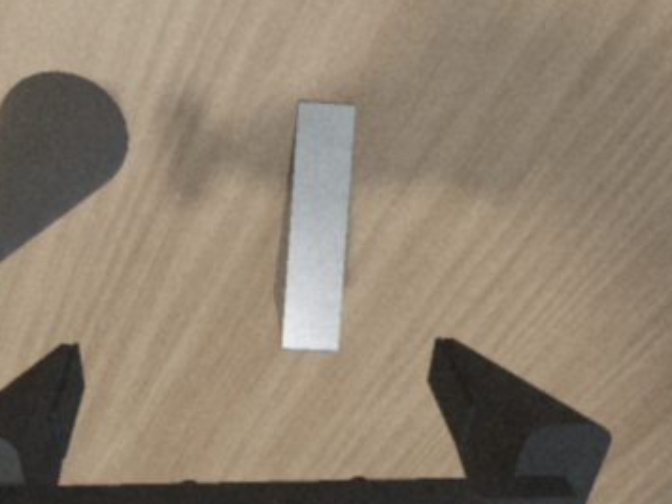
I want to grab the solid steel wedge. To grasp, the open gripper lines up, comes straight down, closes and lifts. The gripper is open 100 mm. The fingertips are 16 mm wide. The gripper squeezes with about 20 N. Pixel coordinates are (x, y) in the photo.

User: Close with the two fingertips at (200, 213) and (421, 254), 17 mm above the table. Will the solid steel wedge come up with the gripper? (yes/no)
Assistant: yes
